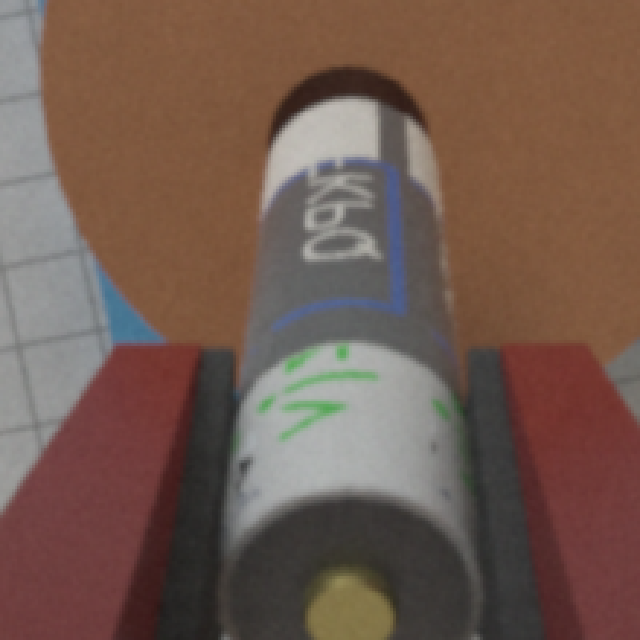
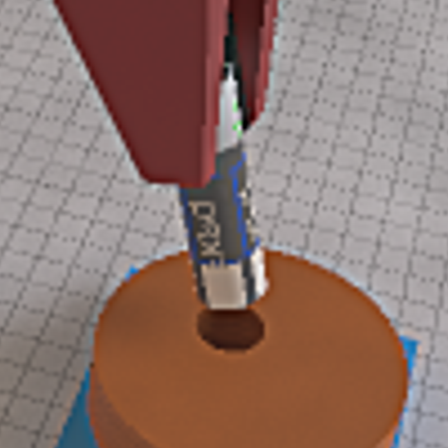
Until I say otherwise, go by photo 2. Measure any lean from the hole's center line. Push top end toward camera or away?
toward
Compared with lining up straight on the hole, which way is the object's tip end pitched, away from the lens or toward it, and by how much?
Toward the lens, 6.9°
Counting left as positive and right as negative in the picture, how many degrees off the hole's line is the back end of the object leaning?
16.7°
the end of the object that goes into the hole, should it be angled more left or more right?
left
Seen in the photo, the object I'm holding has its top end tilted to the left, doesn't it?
Yes
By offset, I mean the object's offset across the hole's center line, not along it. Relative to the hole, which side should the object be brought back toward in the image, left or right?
Right
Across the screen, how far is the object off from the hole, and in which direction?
1.1 mm to the left
